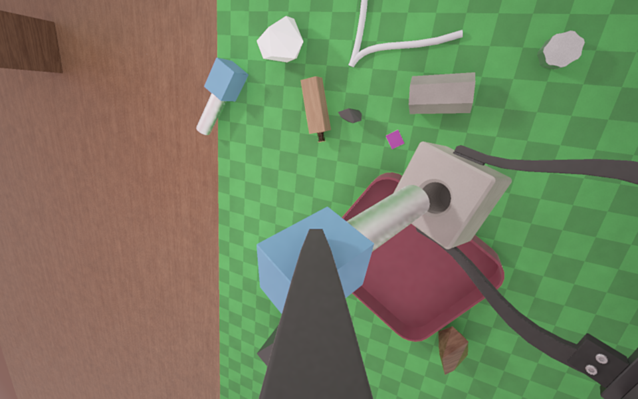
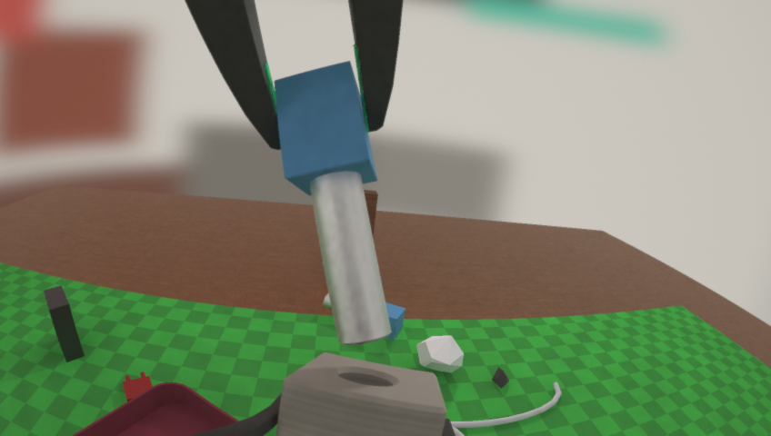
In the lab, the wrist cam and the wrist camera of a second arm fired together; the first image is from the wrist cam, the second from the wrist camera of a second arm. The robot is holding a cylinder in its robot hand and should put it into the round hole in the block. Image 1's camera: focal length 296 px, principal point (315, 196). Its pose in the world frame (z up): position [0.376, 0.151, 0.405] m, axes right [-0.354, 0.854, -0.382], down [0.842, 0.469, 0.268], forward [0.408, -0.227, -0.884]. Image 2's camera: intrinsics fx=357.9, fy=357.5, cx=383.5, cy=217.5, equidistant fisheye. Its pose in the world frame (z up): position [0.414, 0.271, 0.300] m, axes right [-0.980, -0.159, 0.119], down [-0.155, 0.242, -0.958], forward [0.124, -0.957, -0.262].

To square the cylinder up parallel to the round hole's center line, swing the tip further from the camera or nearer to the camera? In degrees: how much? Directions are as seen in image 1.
further, 10°
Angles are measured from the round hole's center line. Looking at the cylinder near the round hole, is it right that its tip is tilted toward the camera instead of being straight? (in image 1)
Yes
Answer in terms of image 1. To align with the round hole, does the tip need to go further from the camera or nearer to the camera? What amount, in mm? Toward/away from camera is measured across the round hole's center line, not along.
nearer, 5.5 mm
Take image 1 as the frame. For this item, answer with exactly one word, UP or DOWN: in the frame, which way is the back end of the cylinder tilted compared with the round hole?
DOWN
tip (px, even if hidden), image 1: (415, 199)
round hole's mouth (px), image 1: (433, 198)
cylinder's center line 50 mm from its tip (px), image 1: (359, 236)
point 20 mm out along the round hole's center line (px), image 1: (418, 199)
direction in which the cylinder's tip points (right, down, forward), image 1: [0.75, -0.37, 0.54]
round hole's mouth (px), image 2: (366, 375)
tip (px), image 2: (365, 338)
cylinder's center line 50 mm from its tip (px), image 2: (339, 206)
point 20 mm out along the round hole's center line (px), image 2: (376, 322)
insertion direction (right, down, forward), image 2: [-0.18, 0.97, -0.19]
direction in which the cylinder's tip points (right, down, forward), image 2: [0.19, 0.97, -0.15]
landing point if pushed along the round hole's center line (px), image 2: (359, 371)
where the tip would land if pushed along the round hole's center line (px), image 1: (425, 198)
